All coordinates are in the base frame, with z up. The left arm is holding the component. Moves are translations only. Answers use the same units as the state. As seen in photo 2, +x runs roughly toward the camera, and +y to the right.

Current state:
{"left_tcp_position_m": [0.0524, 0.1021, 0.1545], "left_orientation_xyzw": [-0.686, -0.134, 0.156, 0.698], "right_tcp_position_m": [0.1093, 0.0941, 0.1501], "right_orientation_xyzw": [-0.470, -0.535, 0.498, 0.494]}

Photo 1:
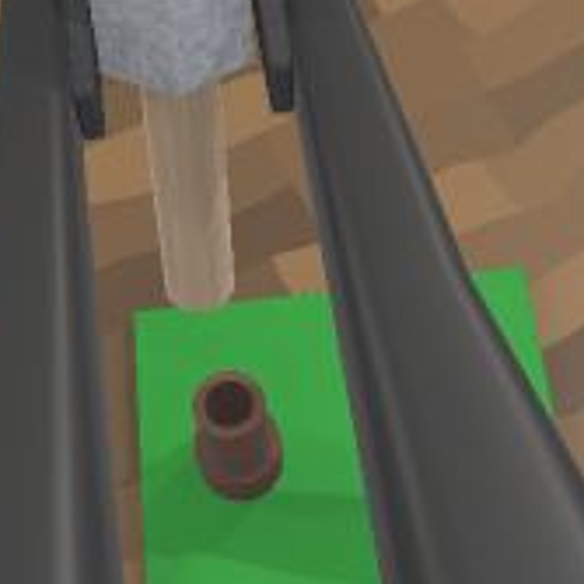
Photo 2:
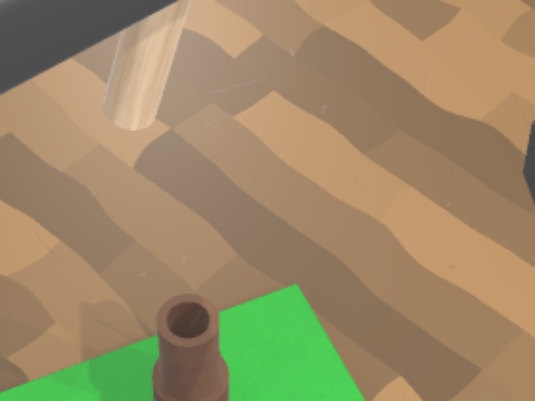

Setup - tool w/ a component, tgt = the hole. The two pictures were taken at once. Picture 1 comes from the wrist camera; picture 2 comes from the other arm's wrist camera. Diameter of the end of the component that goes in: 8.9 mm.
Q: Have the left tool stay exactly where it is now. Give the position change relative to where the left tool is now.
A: [0.0000, 0.0000, 0.0000]
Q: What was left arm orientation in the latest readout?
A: [-0.686, -0.134, 0.156, 0.698]
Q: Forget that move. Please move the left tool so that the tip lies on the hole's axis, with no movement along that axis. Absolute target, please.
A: [0.0487, 0.1103, 0.1545]
